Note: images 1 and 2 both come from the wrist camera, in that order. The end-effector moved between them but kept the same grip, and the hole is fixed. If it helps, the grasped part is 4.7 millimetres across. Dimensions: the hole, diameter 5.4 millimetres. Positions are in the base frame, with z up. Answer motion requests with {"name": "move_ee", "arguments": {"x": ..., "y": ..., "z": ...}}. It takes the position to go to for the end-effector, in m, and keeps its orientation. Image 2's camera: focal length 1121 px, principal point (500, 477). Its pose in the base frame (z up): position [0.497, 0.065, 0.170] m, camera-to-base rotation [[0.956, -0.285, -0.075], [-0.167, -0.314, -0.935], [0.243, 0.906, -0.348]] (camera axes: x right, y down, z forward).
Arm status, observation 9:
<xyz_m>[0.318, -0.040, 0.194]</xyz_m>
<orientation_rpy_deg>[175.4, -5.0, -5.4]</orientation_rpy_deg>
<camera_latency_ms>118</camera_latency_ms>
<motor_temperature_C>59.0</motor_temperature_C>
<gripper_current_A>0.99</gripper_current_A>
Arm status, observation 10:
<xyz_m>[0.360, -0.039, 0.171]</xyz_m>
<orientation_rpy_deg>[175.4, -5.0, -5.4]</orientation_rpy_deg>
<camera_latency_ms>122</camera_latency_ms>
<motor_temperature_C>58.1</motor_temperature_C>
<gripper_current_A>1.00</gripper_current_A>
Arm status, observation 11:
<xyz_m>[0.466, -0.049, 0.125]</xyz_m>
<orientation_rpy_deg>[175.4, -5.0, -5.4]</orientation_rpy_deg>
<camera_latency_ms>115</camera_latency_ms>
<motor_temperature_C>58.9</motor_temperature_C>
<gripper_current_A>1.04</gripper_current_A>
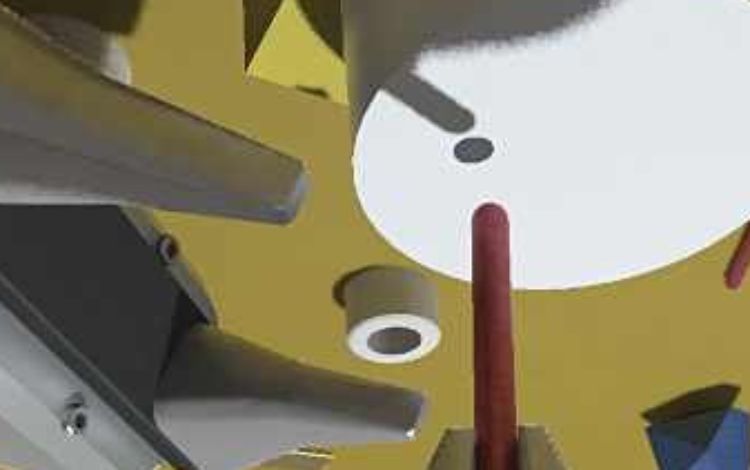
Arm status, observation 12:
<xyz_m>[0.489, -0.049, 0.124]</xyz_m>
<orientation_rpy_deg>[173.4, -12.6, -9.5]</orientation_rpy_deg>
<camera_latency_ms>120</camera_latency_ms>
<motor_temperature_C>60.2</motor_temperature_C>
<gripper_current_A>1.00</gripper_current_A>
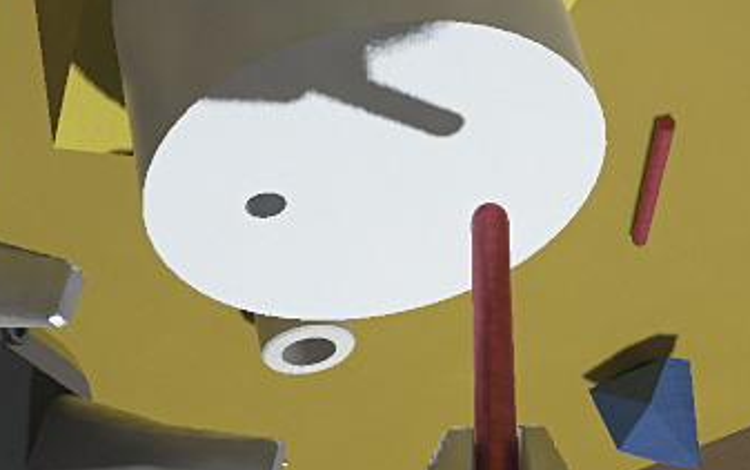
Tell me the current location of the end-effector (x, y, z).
[0.489, -0.049, 0.124]
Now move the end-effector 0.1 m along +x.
{"name": "move_ee", "arguments": {"x": 0.589, "y": -0.049, "z": 0.124}}
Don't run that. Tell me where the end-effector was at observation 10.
[0.360, -0.039, 0.171]
